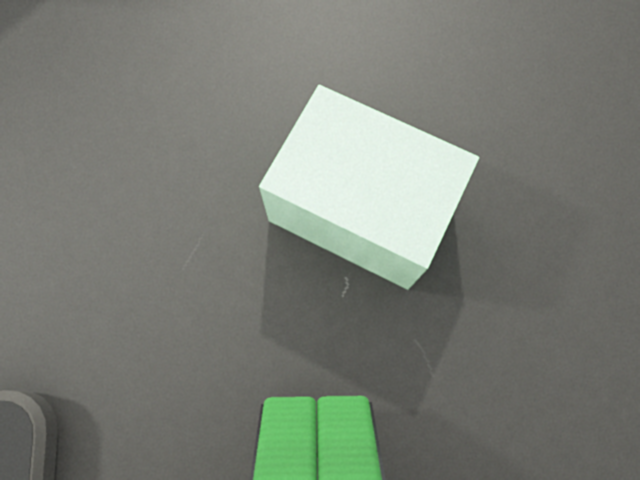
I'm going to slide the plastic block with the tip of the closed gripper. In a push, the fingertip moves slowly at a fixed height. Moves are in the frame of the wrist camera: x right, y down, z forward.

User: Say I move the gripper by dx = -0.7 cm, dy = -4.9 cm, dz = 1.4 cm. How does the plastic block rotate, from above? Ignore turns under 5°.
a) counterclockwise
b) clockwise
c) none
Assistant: b

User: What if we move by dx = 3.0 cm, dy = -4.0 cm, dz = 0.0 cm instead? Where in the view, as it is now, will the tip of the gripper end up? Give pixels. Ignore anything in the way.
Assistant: (454, 239)
